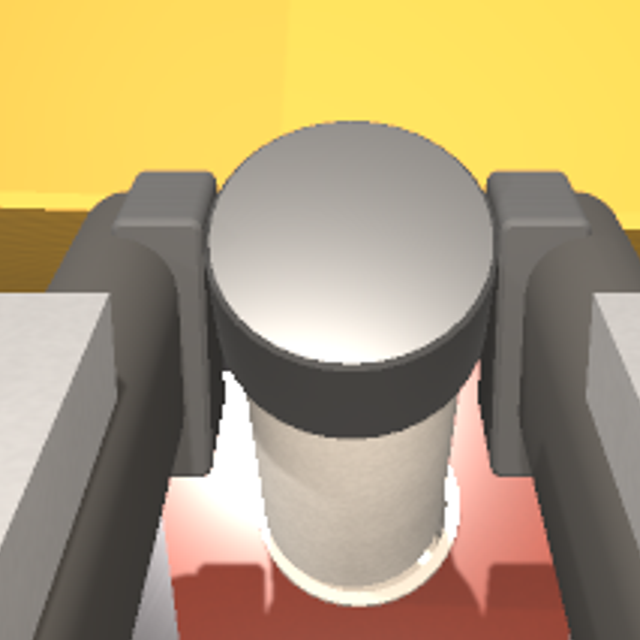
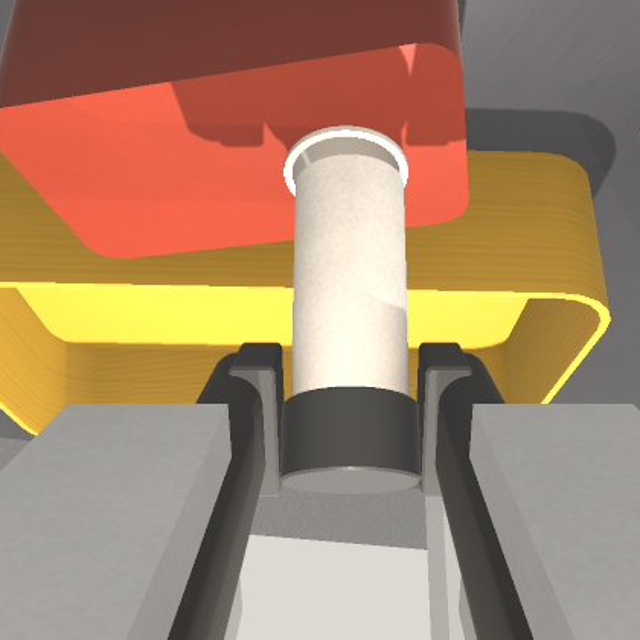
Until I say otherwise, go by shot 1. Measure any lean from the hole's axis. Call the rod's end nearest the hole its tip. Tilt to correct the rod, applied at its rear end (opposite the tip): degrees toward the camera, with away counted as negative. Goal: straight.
6°
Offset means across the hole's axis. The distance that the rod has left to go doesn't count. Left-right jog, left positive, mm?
-1 mm
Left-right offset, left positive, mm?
1 mm
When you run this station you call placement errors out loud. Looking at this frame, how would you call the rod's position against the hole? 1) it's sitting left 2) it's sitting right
1
